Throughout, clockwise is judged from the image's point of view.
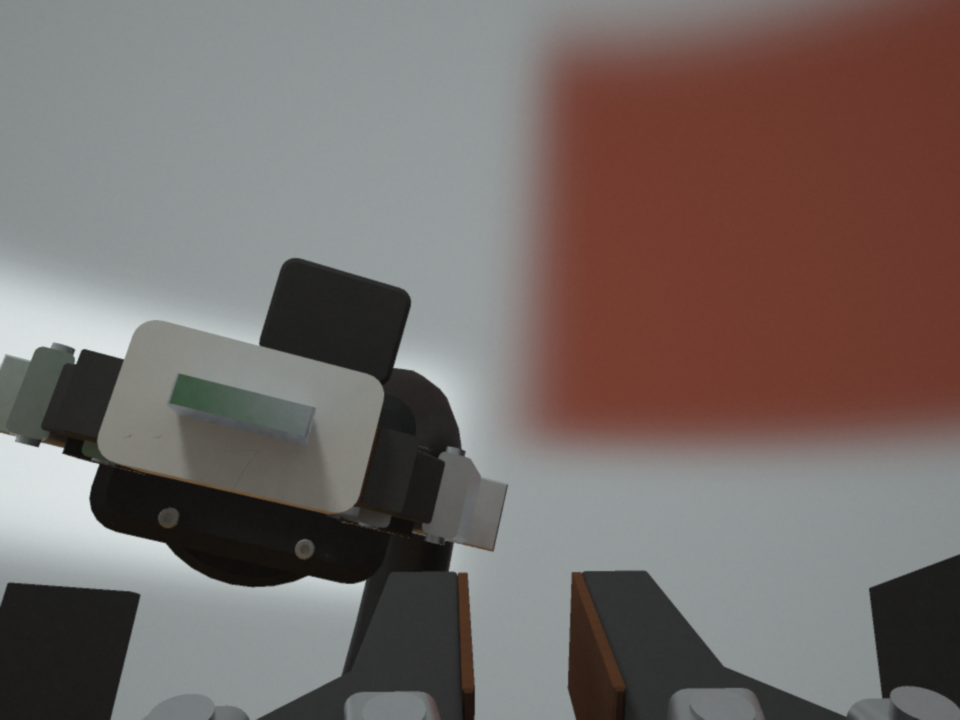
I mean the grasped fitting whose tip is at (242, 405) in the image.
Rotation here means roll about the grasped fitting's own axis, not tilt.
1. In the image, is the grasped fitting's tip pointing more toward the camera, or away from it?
Toward
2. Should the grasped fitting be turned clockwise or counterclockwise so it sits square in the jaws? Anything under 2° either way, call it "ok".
ok
